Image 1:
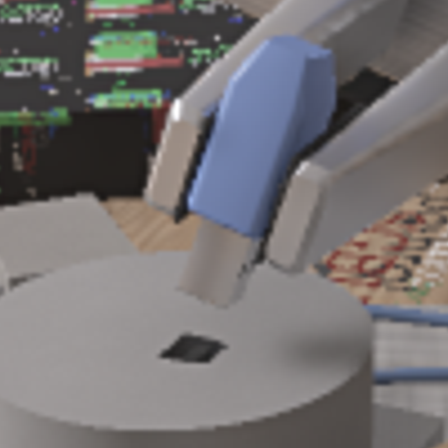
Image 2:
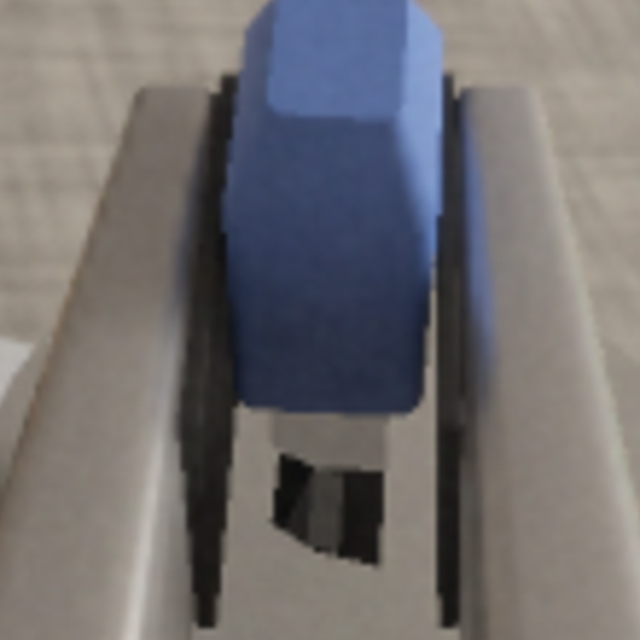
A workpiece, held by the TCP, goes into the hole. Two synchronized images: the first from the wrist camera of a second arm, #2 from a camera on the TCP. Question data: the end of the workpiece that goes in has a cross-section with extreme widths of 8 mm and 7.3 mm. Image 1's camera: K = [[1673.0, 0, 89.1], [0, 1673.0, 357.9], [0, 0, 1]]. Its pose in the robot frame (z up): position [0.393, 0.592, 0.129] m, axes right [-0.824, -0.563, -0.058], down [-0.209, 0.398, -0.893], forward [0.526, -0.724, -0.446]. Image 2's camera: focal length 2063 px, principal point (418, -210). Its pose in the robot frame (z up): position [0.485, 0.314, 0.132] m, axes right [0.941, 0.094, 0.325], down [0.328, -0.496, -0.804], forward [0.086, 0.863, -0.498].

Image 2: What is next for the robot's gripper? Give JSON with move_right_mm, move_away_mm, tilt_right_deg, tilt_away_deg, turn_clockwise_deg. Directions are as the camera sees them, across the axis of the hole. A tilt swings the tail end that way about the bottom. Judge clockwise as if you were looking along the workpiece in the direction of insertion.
{"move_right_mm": 2.3, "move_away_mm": 1.3, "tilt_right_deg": 12, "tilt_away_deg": 16, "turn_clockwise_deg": 2}
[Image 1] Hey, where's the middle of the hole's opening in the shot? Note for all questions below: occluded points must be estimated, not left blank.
(194, 349)
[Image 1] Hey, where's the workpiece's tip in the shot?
(211, 294)
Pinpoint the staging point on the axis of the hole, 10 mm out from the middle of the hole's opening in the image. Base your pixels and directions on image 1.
(192, 285)
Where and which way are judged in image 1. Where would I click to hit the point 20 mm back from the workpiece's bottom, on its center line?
(258, 162)
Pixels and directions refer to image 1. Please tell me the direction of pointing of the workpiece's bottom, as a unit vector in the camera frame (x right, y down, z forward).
[-0.29, 0.87, 0.39]
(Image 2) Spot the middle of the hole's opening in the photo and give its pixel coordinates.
(329, 502)
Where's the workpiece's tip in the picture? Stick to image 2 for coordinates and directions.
(332, 413)
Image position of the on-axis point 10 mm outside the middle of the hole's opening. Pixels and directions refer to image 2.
(376, 404)
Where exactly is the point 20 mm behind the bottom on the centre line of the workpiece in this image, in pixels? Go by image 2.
(335, 232)
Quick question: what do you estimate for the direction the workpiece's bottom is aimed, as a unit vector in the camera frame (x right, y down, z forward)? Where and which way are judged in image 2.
[-0.04, 0.73, 0.68]
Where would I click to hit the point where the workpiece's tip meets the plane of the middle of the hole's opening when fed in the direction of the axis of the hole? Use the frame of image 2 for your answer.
(291, 500)
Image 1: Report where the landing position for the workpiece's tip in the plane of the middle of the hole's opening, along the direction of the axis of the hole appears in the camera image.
(213, 351)
